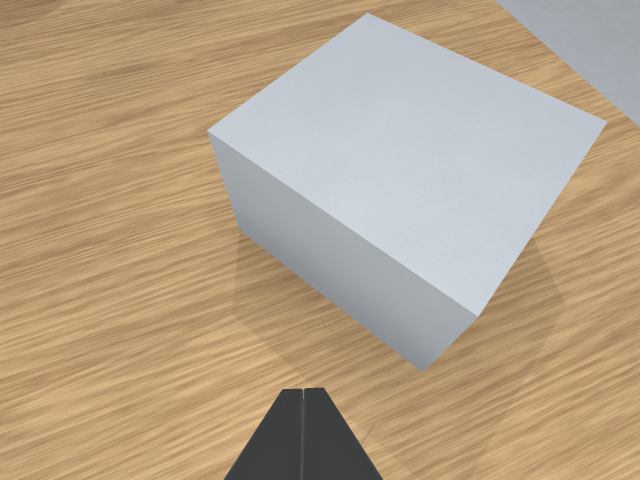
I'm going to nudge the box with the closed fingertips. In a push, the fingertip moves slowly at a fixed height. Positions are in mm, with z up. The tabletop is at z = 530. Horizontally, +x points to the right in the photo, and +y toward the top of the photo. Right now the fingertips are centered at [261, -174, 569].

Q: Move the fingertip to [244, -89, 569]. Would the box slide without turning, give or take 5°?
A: No.

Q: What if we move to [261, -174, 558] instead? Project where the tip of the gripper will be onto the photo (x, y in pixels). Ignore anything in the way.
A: [305, 405]

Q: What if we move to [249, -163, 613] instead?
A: [230, 289]
